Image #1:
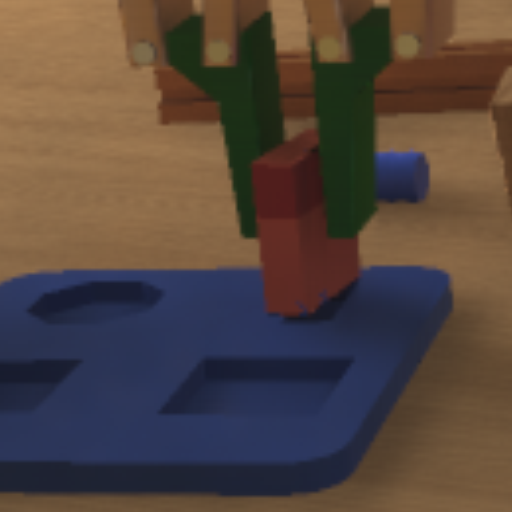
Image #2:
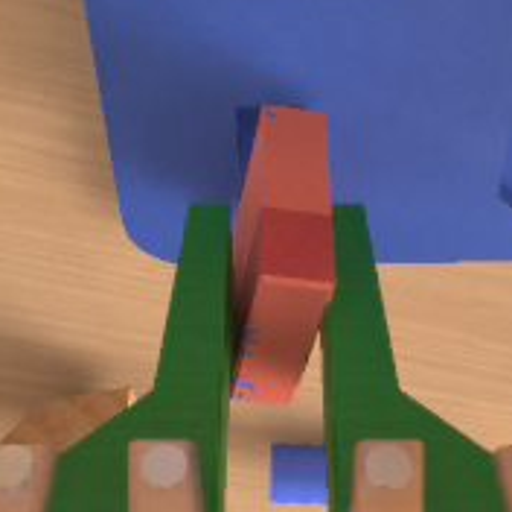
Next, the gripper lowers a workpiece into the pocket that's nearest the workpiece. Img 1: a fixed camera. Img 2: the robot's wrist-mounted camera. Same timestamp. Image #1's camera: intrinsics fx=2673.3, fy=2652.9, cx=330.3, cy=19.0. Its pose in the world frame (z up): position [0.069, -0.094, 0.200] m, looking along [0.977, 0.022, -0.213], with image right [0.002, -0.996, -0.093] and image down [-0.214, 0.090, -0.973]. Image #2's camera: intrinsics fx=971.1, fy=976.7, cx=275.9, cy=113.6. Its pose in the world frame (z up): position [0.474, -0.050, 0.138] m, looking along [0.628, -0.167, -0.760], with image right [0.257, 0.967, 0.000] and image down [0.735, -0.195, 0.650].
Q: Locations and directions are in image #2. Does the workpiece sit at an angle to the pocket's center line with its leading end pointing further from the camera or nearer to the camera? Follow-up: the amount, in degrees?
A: 0°
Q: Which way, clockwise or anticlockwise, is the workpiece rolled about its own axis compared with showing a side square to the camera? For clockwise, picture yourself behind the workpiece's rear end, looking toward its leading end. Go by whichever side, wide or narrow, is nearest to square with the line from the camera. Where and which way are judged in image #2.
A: Clockwise
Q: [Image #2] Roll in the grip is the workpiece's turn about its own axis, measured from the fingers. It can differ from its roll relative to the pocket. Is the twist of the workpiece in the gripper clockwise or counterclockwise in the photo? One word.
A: clockwise
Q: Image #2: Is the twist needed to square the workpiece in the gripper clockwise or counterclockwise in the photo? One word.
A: counterclockwise
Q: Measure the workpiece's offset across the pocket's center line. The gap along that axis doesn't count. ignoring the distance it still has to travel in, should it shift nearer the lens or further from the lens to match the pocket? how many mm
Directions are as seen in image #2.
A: further from the lens, 2.1 mm
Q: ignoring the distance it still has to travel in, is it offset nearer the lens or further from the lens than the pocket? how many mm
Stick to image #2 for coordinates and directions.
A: nearer the lens, 2.1 mm
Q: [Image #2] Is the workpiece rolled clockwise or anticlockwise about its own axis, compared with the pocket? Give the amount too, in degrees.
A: Clockwise, 12°
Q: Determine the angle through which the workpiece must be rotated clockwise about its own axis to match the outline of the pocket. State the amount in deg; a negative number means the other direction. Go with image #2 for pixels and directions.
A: -12
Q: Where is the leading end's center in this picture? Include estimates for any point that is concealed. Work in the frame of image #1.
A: (314,296)
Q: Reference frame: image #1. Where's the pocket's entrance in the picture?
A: (322,299)
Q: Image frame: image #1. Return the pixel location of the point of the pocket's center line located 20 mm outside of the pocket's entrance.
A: (312,203)
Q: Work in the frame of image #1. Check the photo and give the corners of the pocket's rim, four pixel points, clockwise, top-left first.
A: (314,279), (361,278), (330,321), (281,321)
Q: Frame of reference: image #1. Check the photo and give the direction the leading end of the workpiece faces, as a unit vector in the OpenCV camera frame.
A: [0.09, 0.97, 0.21]
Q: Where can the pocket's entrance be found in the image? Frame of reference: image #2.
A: (272,173)
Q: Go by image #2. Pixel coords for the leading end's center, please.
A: (277,169)
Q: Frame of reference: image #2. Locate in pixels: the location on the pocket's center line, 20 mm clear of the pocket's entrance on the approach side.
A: (271,278)
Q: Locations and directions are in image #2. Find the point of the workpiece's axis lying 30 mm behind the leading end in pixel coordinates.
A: (277,340)
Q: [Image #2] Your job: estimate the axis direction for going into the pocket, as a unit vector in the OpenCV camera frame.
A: [0.00, -0.65, 0.76]
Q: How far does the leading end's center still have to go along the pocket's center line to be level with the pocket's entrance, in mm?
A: 1.4 mm
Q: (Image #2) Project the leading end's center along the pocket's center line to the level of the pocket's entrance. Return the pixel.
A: (277,162)
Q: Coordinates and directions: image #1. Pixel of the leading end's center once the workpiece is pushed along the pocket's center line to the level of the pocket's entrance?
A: (315,303)
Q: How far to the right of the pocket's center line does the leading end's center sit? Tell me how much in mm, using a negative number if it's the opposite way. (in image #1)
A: -1.4
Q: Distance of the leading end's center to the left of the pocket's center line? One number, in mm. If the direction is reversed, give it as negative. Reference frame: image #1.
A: 1.4
